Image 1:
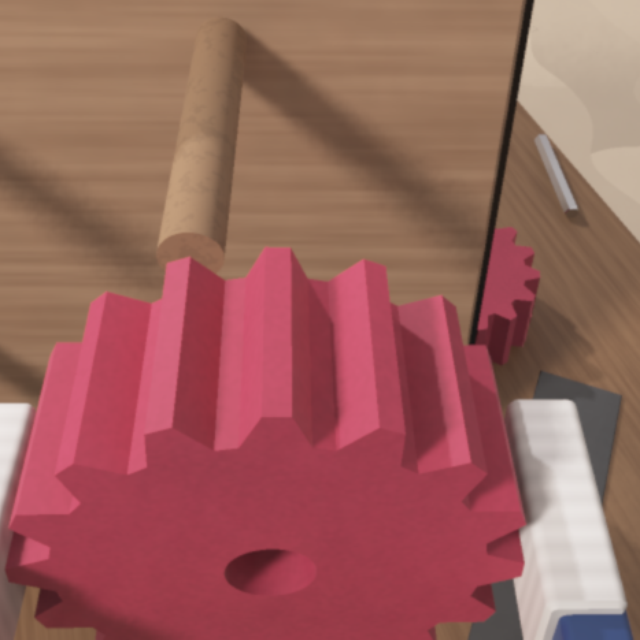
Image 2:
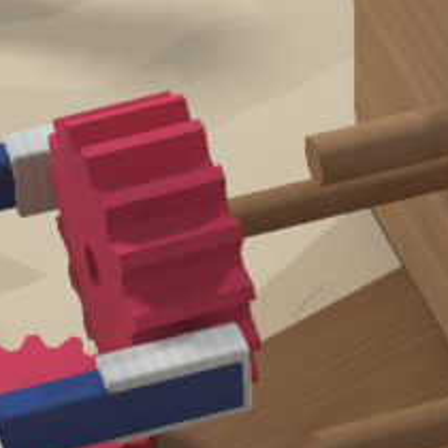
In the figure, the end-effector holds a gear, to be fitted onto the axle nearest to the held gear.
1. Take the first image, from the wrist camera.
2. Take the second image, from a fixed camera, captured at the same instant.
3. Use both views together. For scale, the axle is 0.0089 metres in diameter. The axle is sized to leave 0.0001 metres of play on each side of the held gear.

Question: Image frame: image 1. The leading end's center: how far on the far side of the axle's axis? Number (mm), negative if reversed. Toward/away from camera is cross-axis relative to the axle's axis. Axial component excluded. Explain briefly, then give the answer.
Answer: Image 1: leading end at [272, 405], axle at [190, 256]
Image 2: leading end at [208, 241], axle at [313, 161]
Let g be the gap along the axis, d the offset away from image 1's camera, and s the offset to the right in image 1
s ≈ 11.6 mm
In image 1 it looks 15.7 mm out along the axis: 0.71 g + 0.7 d - 0.04 s = 15.7
In image 2 it looks 19.7 mm out along the axis: 0.97 g + 0.18 d - 0.17 s = 19.7
Solving: g = 22.2 mm, d = 0.5 mm
Answer: 0.5
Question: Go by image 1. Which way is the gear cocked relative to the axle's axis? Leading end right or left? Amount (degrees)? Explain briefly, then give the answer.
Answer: Leading end at [272, 405]
10 mm back along its center line: [271, 484]
If it were straight, that would be at [269, 484]
The difference has a component of 2.3 px right
At about 9.41 px/mm, that's 2.3 / 9.41 = 0.2 mm
Its rear end leans asin(0.2 / 10) = 1° that way, so its leading end points left
Answer: 1° left
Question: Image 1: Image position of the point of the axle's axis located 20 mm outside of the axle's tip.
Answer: [172, 380]
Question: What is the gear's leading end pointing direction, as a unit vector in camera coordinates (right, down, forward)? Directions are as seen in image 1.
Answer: [-0.04, -0.62, 0.78]
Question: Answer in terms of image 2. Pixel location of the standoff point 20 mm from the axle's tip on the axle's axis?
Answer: [200, 188]
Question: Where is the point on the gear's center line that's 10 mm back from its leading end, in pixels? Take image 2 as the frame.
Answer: [150, 256]
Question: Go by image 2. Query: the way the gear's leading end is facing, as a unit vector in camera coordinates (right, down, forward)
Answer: [0.94, -0.26, 0.21]
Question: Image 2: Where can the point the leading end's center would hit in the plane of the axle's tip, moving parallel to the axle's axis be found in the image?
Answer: [336, 210]
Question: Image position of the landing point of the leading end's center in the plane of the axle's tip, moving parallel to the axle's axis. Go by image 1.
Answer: [278, 265]
